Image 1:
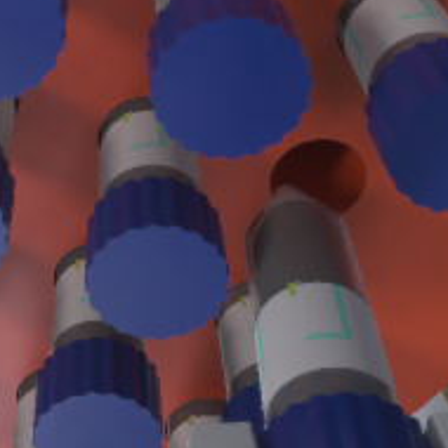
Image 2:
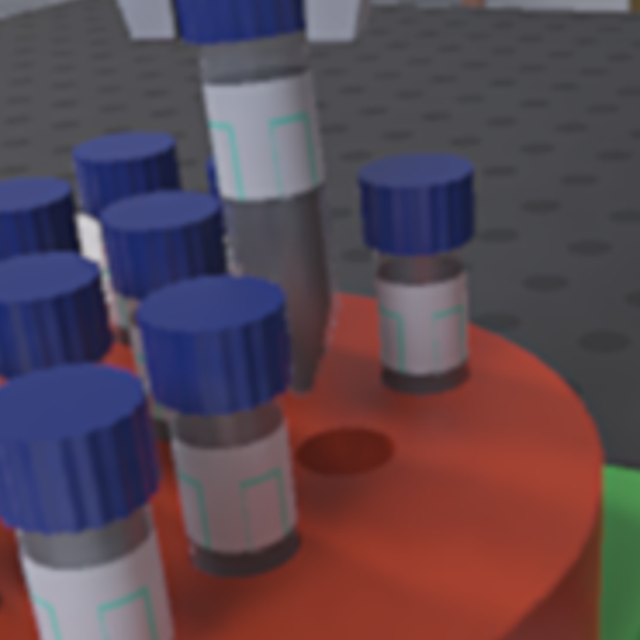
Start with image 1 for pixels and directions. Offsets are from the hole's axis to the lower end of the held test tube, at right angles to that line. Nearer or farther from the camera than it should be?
nearer

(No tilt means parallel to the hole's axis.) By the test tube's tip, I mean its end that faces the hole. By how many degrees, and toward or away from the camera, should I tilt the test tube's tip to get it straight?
4 degrees, toward the camera.

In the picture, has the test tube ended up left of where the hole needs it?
Yes

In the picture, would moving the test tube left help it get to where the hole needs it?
No

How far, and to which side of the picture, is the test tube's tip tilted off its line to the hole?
2° to the right
